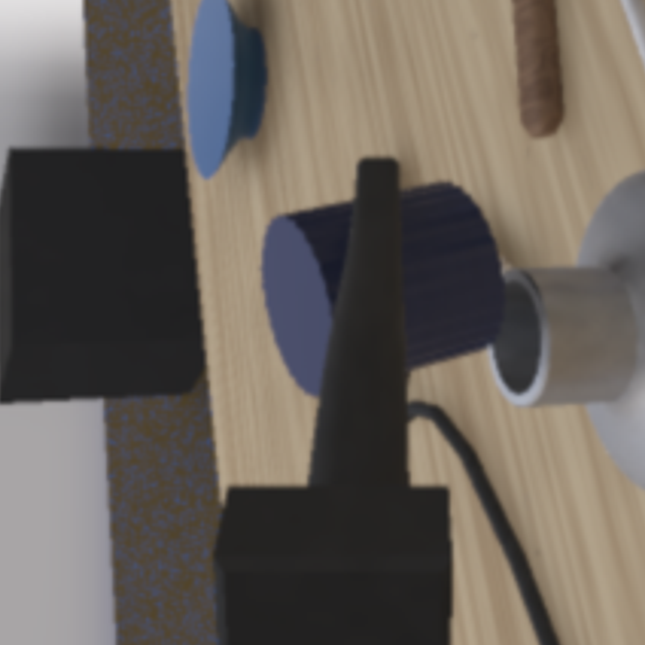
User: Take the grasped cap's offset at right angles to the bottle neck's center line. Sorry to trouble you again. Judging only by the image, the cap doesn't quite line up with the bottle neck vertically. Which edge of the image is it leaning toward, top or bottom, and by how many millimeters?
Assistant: Top, 10.2 mm

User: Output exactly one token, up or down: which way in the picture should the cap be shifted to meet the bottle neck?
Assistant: down

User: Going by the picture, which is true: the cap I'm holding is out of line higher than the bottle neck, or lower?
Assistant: higher

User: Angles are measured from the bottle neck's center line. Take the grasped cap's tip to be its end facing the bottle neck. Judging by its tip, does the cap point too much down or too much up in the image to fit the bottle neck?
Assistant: up

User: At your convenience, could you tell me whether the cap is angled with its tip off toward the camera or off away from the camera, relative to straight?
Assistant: Away

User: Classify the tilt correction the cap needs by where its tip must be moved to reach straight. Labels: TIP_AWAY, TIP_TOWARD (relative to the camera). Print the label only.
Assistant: TIP_TOWARD

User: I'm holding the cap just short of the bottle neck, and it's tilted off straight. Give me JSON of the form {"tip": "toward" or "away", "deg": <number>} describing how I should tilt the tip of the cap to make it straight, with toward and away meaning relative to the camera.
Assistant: {"tip": "toward", "deg": 3}
